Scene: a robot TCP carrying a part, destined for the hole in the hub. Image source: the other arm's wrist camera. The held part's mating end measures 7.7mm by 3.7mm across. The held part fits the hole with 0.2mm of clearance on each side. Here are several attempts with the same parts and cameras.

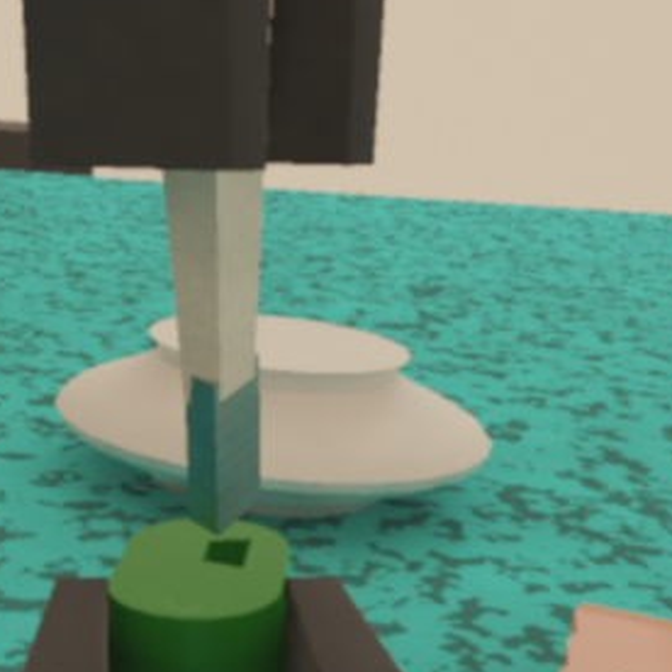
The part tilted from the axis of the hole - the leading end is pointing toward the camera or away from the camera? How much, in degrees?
Away, 11 degrees

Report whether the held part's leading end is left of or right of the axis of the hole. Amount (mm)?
0 mm

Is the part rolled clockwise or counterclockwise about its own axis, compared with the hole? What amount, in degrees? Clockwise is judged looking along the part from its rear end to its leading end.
Clockwise, 24 degrees

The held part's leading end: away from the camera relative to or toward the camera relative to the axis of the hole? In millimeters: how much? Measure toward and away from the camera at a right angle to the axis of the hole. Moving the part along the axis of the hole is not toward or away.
Toward, 8 mm
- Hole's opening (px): [226, 551]

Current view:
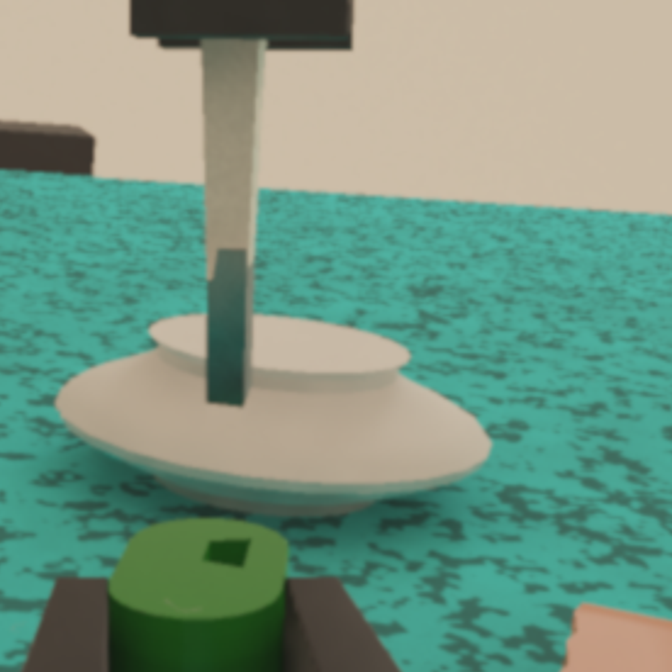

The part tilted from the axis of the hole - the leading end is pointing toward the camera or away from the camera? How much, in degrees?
0 degrees

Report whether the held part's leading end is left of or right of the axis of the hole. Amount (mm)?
0 mm

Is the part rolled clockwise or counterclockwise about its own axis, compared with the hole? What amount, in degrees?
0 degrees

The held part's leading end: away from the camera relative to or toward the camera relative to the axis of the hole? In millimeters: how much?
0 mm
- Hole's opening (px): [226, 551]

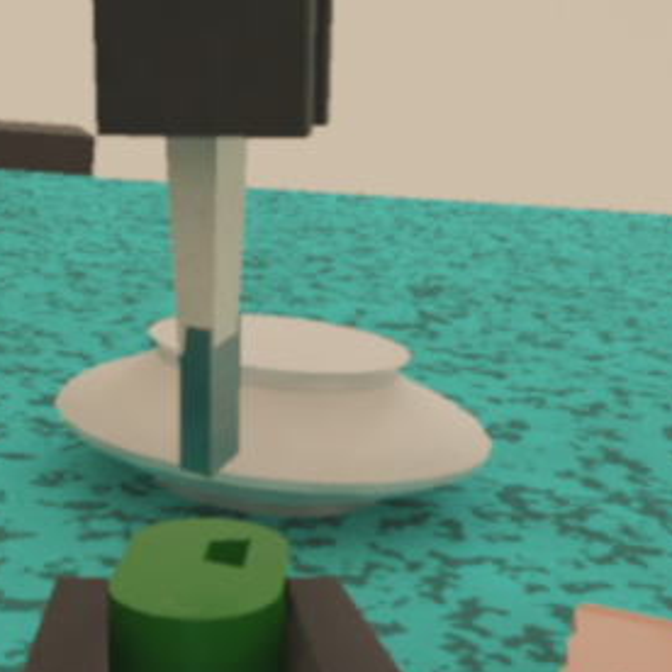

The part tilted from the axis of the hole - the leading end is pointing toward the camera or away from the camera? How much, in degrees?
Away, 4 degrees

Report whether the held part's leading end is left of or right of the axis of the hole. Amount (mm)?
Left, 2 mm

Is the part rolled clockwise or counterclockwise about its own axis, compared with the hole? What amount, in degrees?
Clockwise, 16 degrees

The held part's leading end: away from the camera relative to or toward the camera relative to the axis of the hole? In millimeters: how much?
Away, 3 mm
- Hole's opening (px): [226, 551]

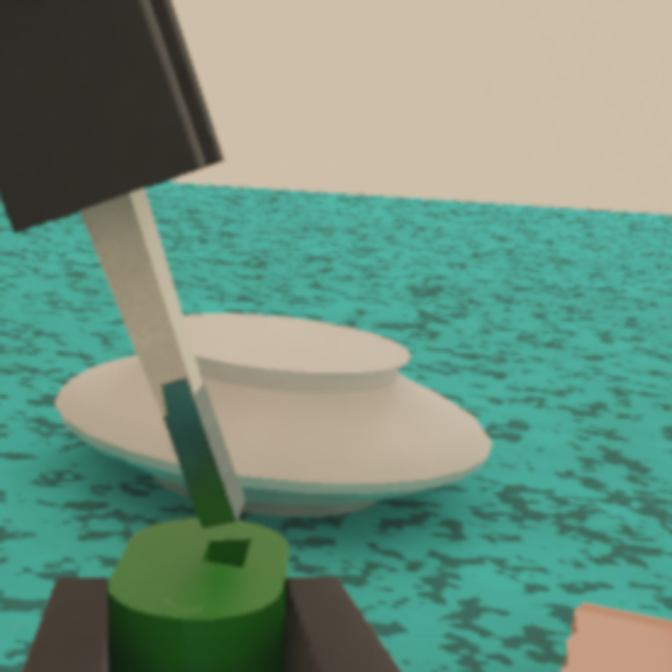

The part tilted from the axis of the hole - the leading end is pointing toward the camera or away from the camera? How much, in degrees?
Toward, 6 degrees

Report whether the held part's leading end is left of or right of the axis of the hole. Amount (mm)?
0 mm

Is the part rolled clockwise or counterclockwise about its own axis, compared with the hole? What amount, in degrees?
0 degrees

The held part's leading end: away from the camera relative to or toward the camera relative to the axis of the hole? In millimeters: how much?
Away, 2 mm
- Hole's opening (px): [226, 551]

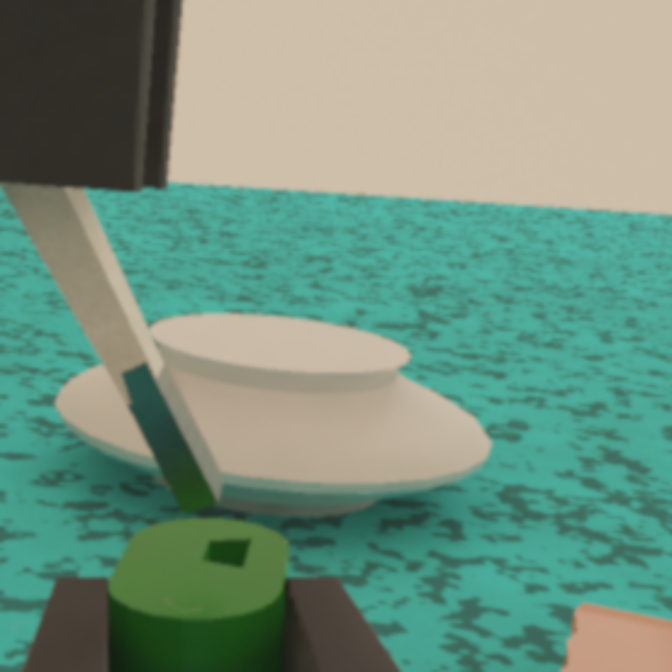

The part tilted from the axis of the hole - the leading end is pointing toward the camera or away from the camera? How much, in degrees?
Toward, 3 degrees

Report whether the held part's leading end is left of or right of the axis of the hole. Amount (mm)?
Left, 2 mm

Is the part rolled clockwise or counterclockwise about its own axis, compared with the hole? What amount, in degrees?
Counterclockwise, 2 degrees

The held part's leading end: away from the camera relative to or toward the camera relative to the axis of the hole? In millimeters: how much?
Toward, 2 mm
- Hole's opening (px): [226, 551]
